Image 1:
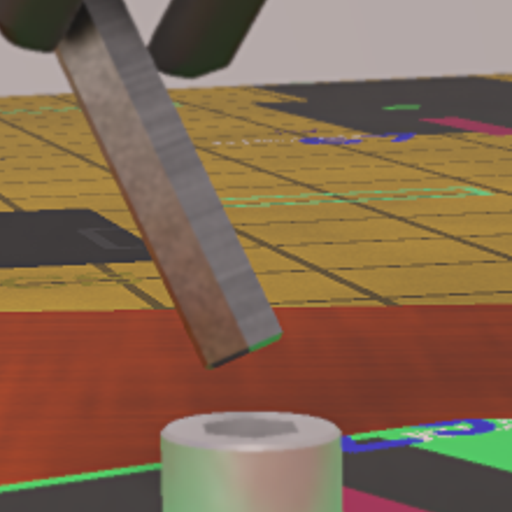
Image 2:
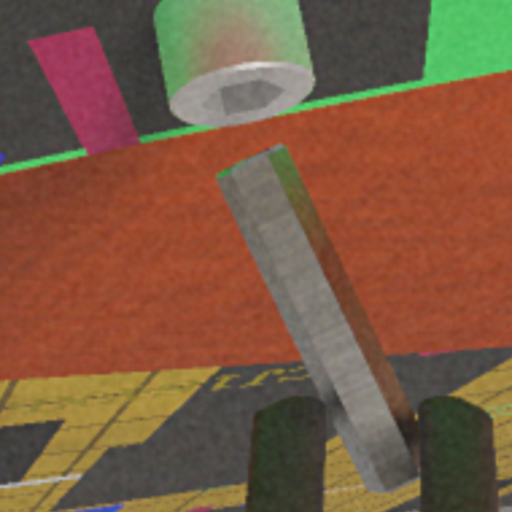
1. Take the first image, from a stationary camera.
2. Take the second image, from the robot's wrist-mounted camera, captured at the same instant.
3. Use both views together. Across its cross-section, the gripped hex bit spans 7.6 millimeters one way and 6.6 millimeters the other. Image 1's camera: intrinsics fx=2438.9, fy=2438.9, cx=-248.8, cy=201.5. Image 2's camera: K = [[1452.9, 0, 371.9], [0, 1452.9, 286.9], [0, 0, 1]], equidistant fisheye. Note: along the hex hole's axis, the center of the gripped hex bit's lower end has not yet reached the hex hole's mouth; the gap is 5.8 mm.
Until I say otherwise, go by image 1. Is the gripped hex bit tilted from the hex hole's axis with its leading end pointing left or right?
right

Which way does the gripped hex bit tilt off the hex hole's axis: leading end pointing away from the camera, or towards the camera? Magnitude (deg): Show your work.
If it were straight, the gripped hex bit would be seen about 80° from end-on
It's seen about 90° from end-on
Its back end leans 90 - 80 = 10° away from the camera, so its leading end points towards the camera
Answer: towards, 10 deg

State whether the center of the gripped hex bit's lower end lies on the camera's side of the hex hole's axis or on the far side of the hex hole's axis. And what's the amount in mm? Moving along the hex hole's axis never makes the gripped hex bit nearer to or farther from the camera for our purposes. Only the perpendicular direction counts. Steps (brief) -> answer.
Image 1: leading end at (245, 354), hex hole at (250, 427)
Image 2: leading end at (248, 158), hex hole at (243, 97)
Let g be the gap along the axis, d the offset away from image 1's camera, and s the offset to the right in image 1
s ≈ -0.3 mm
In image 1 it looks 5.9 mm out along the axis: 0.98 g + 0.2 d = 5.9
In image 2 it looks -0.6 mm across the axis (right is positive): -0.57 d - 0.82 s = -0.6
Solving: g = 5.7 mm, d = 1.5 mm
Answer: far side, 1.5 mm

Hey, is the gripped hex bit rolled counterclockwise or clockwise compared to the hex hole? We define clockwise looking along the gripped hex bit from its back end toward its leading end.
counterclockwise
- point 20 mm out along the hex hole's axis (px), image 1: (244, 183)
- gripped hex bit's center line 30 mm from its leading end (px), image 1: (89, 27)
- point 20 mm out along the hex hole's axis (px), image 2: (282, 292)
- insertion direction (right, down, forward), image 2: [-0.21, -0.95, 0.24]
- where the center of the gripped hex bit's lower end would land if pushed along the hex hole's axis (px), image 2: (237, 104)
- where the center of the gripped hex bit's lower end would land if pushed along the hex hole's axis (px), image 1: (246, 424)

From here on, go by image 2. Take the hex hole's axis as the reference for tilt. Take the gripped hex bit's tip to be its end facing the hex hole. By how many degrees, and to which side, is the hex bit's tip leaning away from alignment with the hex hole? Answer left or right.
14 degrees, left

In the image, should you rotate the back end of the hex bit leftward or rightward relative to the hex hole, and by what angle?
Leftward, 14°

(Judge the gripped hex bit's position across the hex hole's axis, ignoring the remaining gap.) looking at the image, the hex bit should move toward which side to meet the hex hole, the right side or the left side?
the right side
